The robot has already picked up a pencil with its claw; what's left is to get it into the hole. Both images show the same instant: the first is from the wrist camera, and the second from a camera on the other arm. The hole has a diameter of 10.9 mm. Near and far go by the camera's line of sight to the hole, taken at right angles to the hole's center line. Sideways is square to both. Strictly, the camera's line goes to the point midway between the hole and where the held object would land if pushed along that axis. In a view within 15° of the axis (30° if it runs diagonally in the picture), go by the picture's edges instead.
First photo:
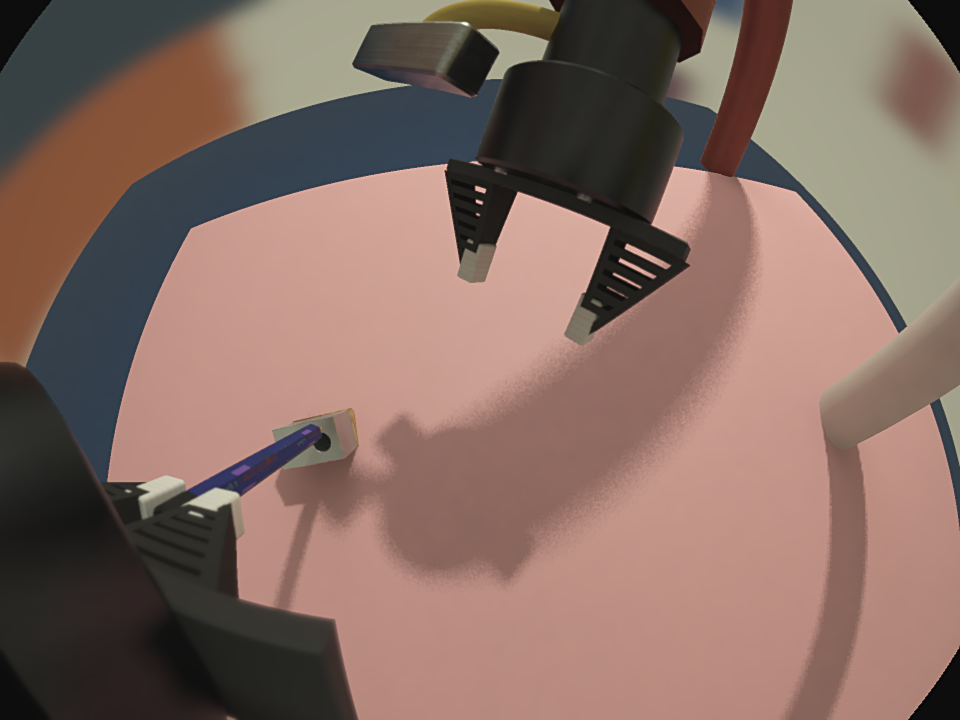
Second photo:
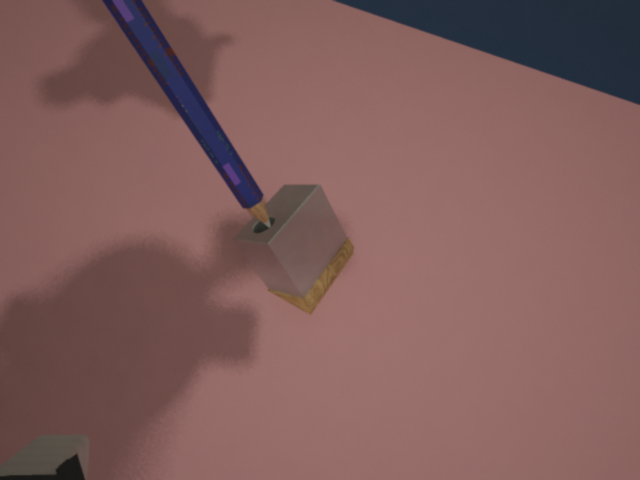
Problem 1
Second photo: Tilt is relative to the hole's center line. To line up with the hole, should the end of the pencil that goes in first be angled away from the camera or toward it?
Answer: away
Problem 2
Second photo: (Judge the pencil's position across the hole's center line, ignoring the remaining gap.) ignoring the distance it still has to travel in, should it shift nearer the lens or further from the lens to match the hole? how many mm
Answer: further from the lens, 8.3 mm
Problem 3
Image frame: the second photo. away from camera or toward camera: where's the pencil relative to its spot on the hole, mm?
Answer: toward camera, 8.3 mm
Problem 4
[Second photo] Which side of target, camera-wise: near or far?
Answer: Near.
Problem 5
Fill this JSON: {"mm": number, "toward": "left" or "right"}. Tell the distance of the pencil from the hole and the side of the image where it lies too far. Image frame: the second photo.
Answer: {"mm": 1.7, "toward": "right"}
